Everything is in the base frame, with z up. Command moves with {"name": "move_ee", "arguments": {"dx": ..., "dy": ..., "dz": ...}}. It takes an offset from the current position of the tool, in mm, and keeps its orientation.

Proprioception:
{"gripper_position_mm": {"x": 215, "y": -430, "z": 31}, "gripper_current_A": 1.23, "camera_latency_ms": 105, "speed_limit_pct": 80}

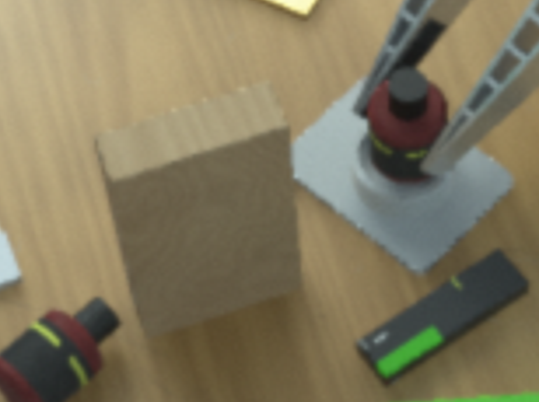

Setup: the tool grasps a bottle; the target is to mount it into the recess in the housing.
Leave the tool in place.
{"name": "move_ee", "arguments": {"dx": 0, "dy": 0, "dz": 0}}
